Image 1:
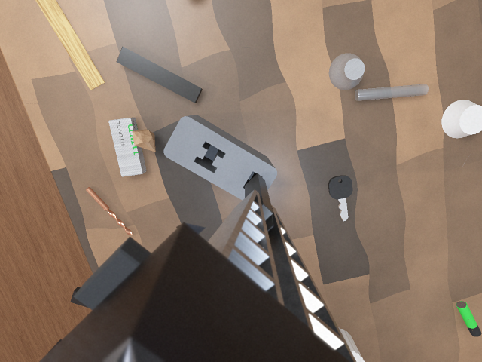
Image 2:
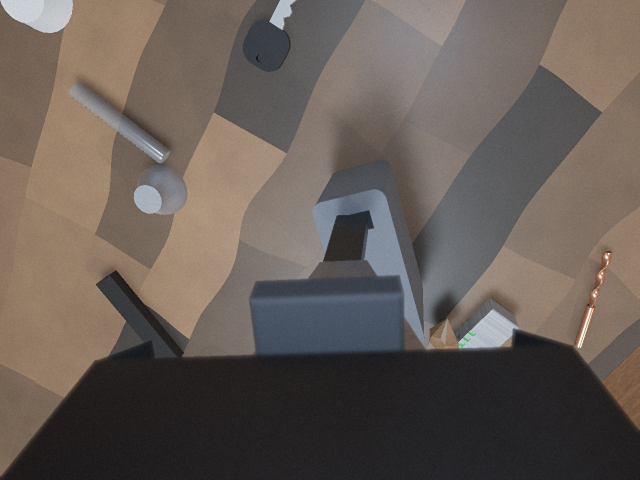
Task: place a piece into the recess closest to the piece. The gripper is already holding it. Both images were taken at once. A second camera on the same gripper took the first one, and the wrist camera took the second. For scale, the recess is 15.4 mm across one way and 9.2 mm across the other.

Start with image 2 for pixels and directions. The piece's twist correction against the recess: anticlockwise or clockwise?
The twist correction is anticlockwise.

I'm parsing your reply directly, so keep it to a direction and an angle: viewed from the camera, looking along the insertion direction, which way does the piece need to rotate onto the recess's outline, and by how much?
counterclockwise 13°

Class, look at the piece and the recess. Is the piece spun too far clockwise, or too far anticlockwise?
clockwise

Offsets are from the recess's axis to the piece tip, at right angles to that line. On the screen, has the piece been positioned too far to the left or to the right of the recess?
It has been positioned too far to the left.

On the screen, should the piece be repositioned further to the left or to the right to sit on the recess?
It should be repositioned further to the right.

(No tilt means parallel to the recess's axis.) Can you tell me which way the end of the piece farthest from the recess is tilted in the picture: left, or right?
Right

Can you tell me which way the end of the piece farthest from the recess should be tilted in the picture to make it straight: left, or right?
Left

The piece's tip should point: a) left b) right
b
